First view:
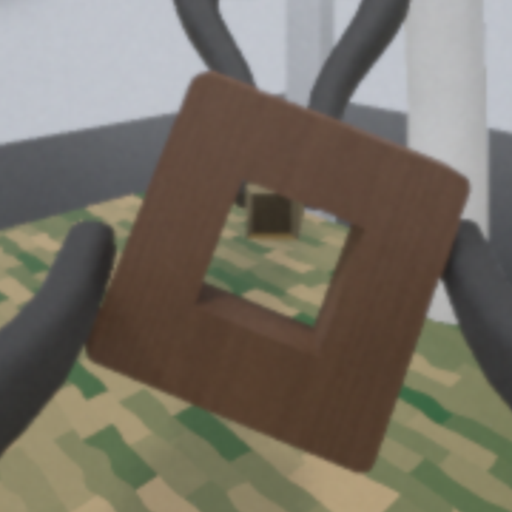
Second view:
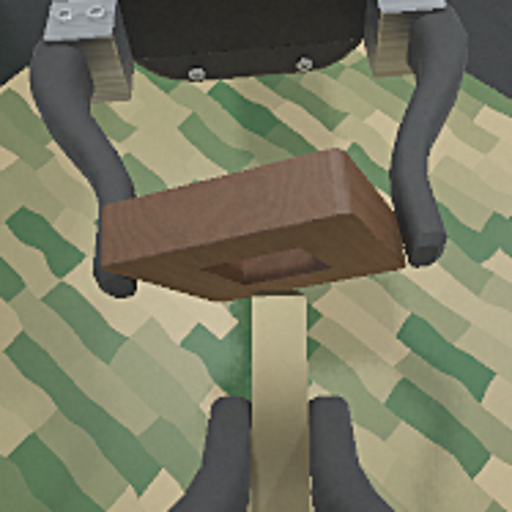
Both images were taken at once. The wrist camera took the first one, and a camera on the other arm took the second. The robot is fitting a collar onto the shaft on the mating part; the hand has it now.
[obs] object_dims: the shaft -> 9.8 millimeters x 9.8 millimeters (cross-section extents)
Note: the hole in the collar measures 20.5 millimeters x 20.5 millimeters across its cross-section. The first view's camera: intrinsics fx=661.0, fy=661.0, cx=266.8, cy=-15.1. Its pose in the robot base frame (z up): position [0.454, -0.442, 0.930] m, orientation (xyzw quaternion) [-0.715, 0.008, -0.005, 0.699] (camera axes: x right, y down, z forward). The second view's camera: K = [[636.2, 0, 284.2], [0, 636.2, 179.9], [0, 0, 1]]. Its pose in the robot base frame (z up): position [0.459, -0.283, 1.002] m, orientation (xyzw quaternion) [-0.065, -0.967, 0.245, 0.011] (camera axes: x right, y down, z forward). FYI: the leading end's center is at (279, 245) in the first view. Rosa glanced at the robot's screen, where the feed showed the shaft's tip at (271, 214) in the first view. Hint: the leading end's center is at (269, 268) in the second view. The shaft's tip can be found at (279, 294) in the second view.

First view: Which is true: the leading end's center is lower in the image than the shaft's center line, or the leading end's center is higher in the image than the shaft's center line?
Lower
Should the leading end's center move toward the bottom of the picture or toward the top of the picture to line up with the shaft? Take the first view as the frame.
Up
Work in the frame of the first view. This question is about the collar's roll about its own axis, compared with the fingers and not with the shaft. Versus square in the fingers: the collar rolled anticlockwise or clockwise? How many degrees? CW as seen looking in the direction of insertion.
Clockwise, 21.7°
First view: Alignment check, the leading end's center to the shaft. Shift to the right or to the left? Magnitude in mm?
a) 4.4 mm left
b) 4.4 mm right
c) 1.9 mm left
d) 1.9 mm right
c
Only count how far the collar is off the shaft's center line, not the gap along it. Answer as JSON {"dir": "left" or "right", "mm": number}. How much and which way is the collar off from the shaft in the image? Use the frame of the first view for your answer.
{"dir": "right", "mm": 1.9}
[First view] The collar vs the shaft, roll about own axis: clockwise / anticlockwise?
Clockwise
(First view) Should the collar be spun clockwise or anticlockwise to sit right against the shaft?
anticlockwise
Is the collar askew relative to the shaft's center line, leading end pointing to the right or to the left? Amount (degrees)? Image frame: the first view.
Left, 5.5°
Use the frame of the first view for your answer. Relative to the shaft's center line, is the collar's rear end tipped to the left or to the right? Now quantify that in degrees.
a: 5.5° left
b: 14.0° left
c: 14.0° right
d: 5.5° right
d
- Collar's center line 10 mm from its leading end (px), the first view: (279, 264)
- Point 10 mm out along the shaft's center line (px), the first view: (265, 228)
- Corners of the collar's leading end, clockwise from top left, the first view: (202, 66), (455, 166), (359, 434), (99, 326)
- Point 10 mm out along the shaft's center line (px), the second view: (278, 243)
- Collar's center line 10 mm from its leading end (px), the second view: (264, 220)
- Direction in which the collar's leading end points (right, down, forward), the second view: [0.11, 0.93, -0.36]
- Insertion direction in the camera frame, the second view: [0.01, 0.93, -0.36]
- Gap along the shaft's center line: 6.0 mm
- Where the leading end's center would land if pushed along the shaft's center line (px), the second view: (269, 298)
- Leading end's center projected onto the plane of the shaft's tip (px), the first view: (281, 236)
